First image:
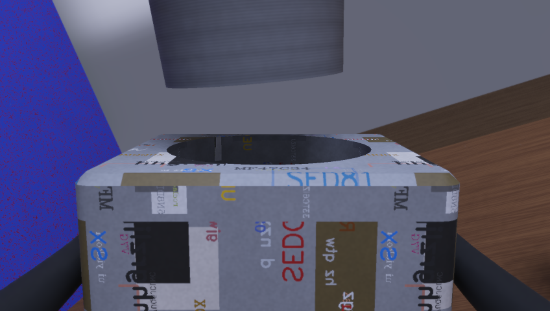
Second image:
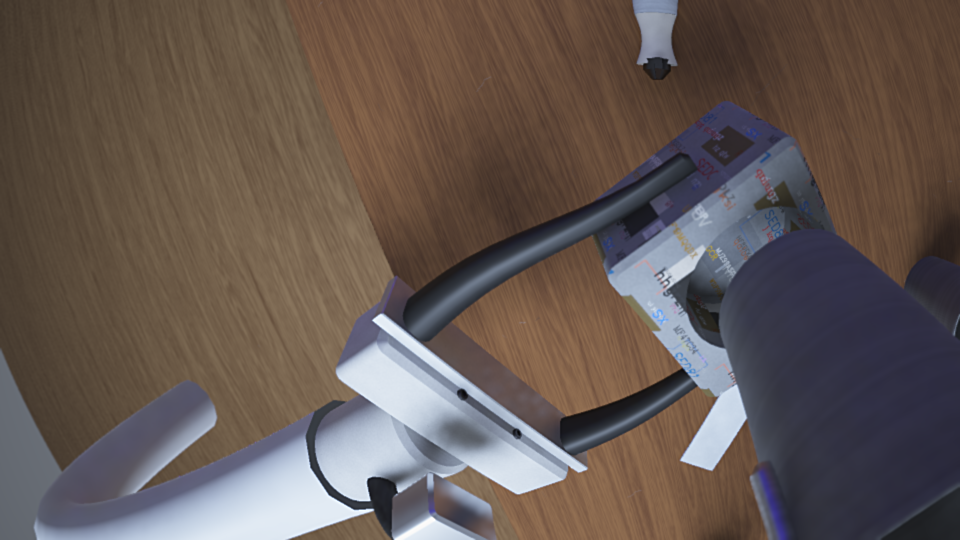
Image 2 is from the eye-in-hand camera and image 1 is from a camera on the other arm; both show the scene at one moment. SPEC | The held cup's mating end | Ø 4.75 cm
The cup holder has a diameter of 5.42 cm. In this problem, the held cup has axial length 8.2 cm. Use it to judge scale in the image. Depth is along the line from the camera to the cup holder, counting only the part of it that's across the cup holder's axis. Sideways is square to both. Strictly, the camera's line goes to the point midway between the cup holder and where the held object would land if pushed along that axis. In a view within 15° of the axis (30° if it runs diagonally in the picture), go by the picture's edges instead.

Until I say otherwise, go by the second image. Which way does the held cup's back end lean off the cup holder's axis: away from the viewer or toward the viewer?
toward

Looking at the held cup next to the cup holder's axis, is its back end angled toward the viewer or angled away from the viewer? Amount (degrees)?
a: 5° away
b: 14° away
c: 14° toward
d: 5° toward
d

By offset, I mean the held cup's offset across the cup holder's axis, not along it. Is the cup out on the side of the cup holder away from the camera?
No

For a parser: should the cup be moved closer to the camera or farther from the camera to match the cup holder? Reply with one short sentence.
It should be moved farther from the camera.
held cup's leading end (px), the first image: (255,78)
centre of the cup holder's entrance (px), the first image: (269,146)
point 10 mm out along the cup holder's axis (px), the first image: (269,109)
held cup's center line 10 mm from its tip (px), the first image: (251,40)
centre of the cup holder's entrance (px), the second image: (762,284)
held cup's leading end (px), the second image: (794,304)
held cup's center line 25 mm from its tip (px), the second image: (831,360)
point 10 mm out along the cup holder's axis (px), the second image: (776,302)
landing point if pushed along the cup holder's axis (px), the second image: (766,270)
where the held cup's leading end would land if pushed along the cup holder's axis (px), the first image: (255,145)
